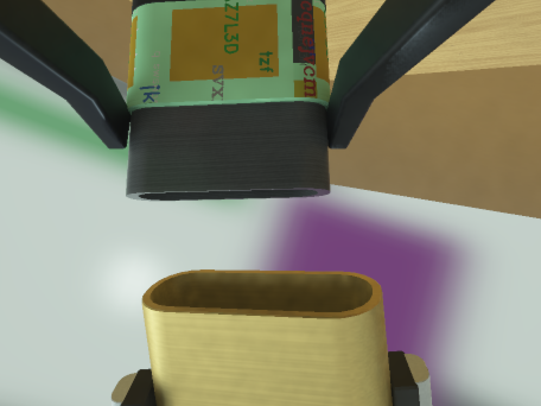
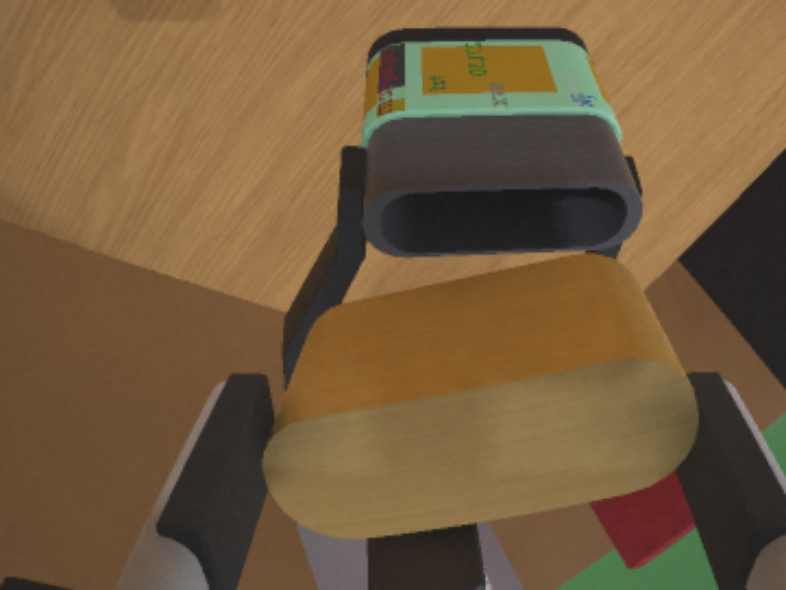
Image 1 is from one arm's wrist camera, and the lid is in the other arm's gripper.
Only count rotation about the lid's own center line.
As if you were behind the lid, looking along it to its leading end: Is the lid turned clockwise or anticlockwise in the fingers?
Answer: anticlockwise
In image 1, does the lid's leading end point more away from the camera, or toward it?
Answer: toward
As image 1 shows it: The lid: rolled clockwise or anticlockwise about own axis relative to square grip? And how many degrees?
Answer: clockwise, 13°
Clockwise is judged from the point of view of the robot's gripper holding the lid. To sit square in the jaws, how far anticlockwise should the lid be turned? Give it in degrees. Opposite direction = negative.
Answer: -13
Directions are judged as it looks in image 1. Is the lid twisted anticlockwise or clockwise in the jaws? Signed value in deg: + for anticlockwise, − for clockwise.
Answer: -13
